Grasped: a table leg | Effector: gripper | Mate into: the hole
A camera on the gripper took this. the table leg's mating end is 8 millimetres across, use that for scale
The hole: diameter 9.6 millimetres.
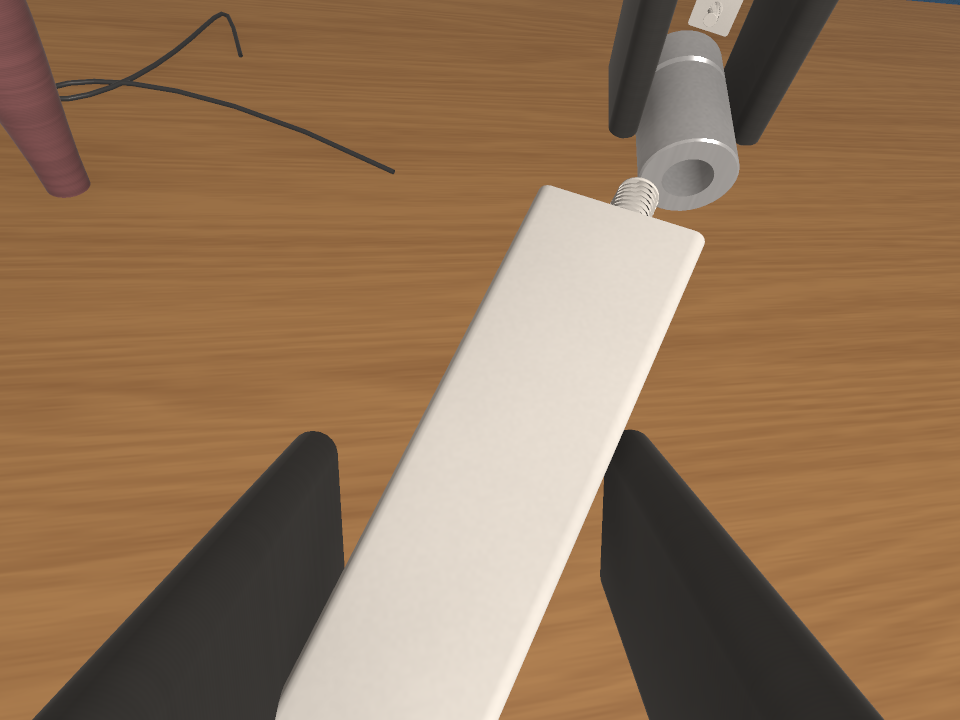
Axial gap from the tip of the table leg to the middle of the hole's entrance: 6.5 mm
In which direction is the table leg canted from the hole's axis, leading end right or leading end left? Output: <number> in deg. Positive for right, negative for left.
16
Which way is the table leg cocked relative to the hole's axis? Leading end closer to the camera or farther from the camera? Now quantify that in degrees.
13° farther
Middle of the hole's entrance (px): (687, 178)
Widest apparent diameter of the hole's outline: 53 px
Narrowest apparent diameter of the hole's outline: 35 px
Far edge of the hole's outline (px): (688, 196)
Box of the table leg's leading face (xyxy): [618, 176, 659, 212]
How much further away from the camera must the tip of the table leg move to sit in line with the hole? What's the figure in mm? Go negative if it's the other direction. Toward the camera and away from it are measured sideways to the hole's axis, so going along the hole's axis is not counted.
4.6
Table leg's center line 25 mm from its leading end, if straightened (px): (644, 306)
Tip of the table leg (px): (638, 194)
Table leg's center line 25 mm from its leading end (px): (596, 284)
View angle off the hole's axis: 45°
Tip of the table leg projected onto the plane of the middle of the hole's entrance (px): (637, 169)
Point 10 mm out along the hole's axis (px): (691, 218)
